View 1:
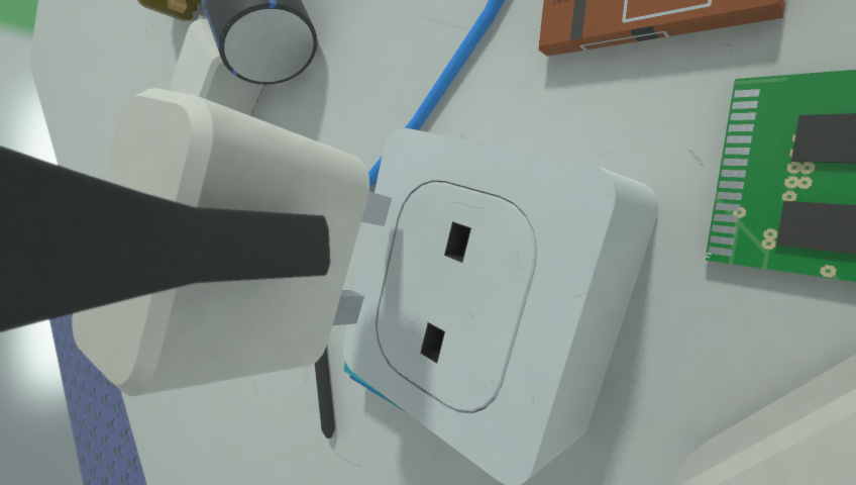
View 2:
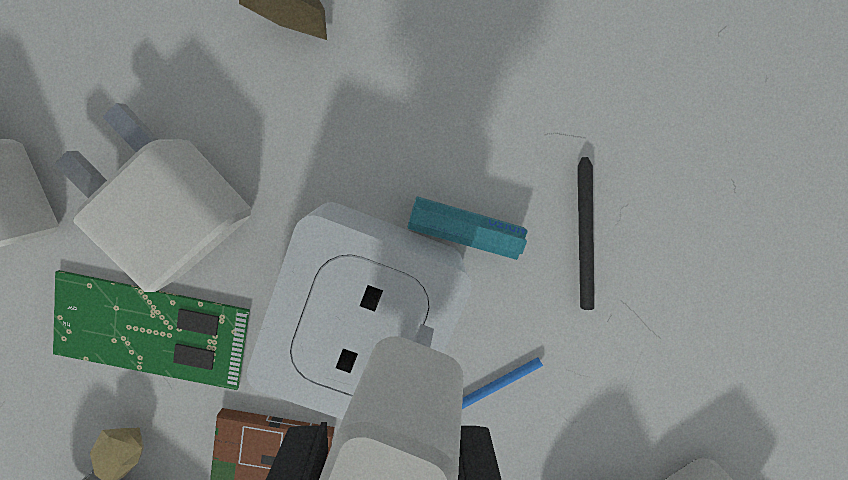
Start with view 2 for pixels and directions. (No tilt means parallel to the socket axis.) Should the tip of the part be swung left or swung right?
It should be swung left.

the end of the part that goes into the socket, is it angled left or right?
right

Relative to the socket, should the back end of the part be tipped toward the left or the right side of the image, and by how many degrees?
Toward the right side, 7.3 degrees

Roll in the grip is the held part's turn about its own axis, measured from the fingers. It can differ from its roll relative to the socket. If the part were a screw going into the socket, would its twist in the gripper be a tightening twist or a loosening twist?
It would be a tightening twist of 19.7 degrees.

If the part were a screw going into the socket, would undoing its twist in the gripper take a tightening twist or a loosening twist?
It would take a loosening twist of 19.7 degrees.

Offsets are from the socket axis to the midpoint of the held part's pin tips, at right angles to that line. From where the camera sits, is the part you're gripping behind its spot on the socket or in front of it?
Behind

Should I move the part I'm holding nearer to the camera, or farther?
I should move it nearer.

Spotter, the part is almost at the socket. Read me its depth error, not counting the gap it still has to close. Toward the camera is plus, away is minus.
-5.5 mm

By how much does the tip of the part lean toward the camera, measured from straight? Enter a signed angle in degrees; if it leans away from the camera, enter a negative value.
5.6°

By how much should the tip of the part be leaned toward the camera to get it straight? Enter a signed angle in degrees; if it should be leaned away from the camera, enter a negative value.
-5.6°

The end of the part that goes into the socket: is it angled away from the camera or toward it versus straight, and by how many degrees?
Toward the camera, 5.6°

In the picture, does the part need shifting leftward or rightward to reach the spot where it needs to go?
It needs shifting leftward.

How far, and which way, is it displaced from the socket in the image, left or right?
16.9 mm right
